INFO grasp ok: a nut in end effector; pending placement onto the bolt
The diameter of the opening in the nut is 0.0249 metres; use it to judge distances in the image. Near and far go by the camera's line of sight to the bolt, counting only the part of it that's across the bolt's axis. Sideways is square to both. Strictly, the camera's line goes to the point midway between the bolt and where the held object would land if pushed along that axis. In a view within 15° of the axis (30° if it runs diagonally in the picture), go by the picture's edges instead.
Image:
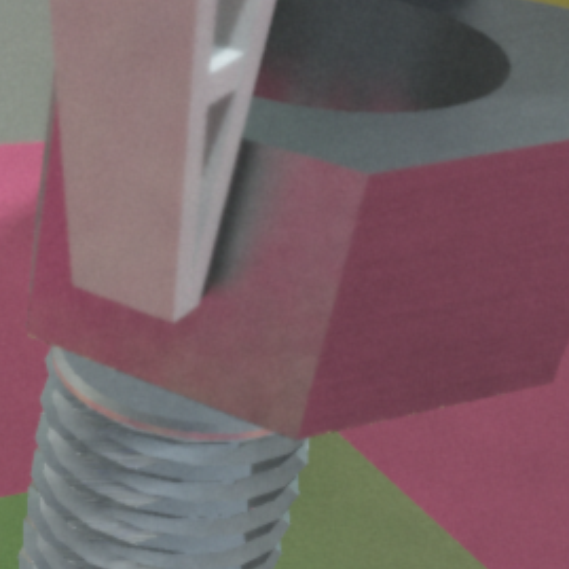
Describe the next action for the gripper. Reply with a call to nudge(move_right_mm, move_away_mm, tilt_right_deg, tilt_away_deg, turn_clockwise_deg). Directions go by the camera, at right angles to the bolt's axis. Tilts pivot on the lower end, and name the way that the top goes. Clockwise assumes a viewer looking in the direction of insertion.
nudge(-5.3, 2.2, 0, 0, 0)
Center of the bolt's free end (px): [187, 352]
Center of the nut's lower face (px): [269, 289]
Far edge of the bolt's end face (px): [202, 294]
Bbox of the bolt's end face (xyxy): [61, 291, 317, 422]
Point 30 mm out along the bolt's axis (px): [259, 10]
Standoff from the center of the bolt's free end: 8 mm
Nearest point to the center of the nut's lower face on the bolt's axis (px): [205, 267]
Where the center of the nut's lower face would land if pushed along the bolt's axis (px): [248, 376]
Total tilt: 0°
